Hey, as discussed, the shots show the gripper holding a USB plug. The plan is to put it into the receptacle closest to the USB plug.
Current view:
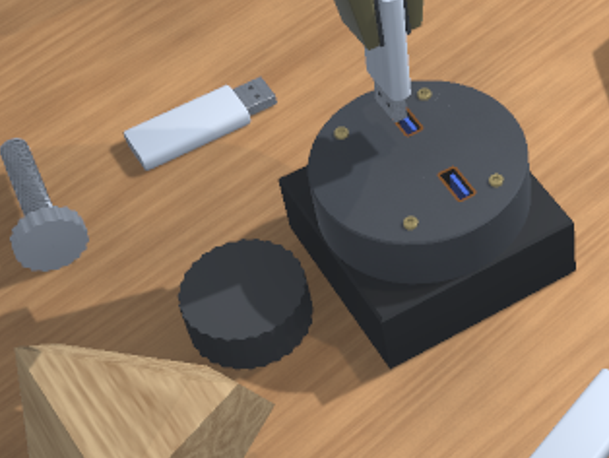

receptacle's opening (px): (405, 119)
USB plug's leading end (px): (391, 109)
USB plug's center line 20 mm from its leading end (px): (386, 63)
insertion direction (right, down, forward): [0.01, 0.64, 0.77]
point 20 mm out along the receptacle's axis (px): (398, 76)
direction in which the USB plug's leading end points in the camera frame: [-0.03, 0.65, 0.76]
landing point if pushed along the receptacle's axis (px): (395, 134)
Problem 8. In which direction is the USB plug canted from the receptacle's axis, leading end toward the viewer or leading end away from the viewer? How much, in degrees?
0°
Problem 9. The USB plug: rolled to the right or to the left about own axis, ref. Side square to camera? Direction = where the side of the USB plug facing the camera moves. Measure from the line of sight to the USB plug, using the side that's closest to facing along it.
right
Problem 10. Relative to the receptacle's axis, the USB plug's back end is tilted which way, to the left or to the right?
right
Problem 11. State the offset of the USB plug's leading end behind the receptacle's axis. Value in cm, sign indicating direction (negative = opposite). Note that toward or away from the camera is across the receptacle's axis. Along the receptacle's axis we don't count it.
-0.57
